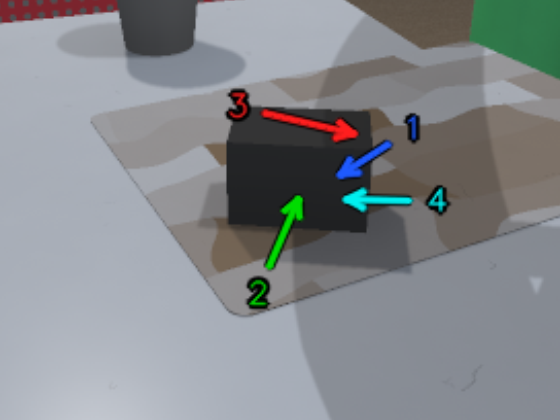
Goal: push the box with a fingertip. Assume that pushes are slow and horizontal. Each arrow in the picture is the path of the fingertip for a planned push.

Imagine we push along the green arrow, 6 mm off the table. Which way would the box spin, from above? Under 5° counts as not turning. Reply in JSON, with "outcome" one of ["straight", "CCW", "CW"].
{"outcome": "straight"}
